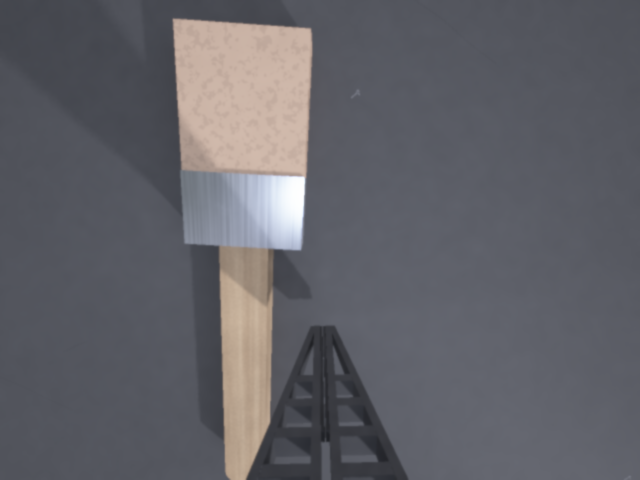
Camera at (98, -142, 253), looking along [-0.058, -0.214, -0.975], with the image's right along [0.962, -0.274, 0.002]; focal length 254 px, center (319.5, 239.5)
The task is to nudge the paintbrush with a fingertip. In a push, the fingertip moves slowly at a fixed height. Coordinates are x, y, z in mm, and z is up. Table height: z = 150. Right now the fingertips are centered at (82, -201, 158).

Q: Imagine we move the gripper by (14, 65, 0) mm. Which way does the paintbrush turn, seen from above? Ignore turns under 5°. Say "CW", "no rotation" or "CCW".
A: no rotation

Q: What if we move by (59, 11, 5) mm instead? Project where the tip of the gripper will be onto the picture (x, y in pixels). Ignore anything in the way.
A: (466, 274)

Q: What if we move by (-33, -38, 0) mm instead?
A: (276, 419)

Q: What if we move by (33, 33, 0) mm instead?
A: (383, 233)
